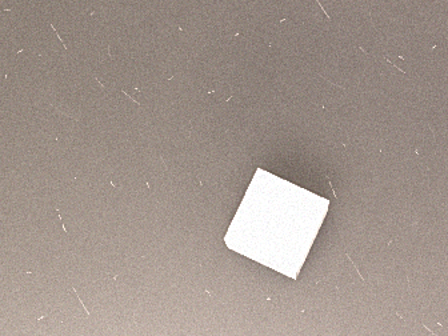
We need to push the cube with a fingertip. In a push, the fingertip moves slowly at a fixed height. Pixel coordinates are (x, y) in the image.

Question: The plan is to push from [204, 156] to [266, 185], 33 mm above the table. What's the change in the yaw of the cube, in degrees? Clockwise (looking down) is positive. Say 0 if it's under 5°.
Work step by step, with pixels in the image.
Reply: In the image, it goes mostly right.
The center of mass is at [277, 224].
The push's line passes above the center of mass.
Pushing right, above the center of mass, turns it clockwise.
Answer: 13
